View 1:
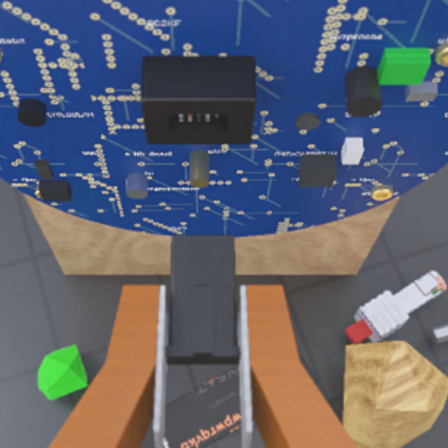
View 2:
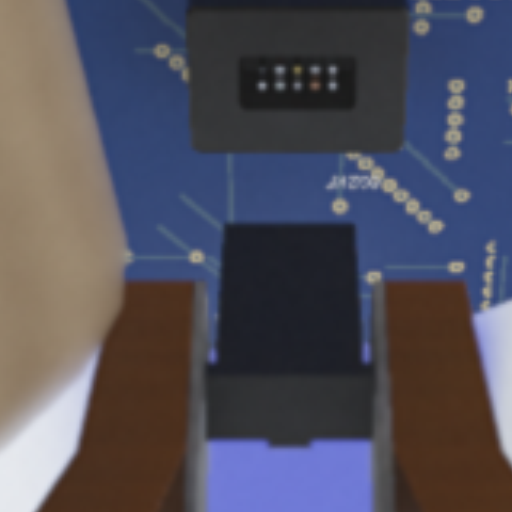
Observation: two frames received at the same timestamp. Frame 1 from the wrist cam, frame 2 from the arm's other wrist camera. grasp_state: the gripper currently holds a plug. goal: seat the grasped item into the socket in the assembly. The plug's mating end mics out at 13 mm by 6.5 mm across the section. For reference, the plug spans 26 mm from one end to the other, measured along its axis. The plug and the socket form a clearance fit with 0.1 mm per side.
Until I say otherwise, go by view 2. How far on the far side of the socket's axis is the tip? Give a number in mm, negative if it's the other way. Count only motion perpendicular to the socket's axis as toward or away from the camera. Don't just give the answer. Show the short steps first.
View 2: tip at [289, 248], socket at [297, 83]
View 1: tip at [202, 240], socket at [198, 123]
Let g be the gap along the axis, d the offset away from view 2's camera, and s the offset to the right in view 2
s ≈ -0.9 mm
In view 2 it looks 16.0 mm out along the axis: 0.45 g + 0.9 d + 0.01 s = 16.0
In view 1 it looks 23.4 mm out along the axis: 0.84 g - 0.55 d + 0.01 s = 23.4
Solving: g = 29.8 mm, d = 2.9 mm
So: 2.9
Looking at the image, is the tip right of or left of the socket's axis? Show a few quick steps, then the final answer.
Tip at [289, 248], socket at [297, 83]
Gap along the axis ≈ 29.9 mm
Pushed straight in, it lands at [289, 107]
Its miss has a component of 8.3 px left
Scale that way ≈ 8.82 px/mm
Offset = 8.3 / 8.82 = 0.9 mm
So: Left
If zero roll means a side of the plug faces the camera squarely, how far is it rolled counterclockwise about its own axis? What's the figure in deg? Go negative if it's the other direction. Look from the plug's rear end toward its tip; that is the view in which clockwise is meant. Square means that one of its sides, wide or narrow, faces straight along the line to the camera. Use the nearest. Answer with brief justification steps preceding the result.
Across its tip, its midline runs from [223, 248] to [355, 248]
Square to the camera, that would run from [223, 248] to [355, 248]
So it's rolled about 0°
So: 0
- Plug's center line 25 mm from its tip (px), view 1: [202, 357]
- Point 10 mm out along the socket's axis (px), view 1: [198, 163]
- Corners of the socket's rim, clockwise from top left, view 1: [168, 115], [228, 115], [227, 132], [169, 132]
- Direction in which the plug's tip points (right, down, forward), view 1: [0.00, -0.94, 0.33]
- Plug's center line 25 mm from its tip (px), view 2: [289, 405]
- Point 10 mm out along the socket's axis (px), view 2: [298, 125]
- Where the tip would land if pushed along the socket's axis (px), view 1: [202, 116]
